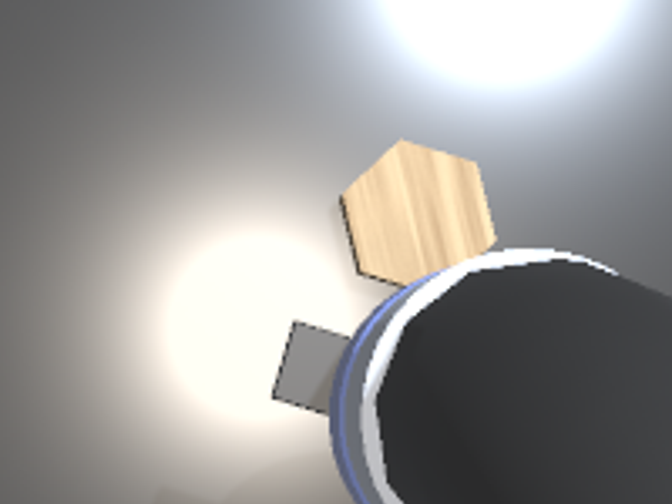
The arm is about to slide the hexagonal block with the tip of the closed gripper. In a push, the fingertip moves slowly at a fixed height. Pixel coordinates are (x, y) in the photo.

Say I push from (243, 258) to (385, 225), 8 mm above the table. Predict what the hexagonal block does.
It slides along with almost no turn.

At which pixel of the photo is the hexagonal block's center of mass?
(416, 218)

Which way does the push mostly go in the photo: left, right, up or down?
right
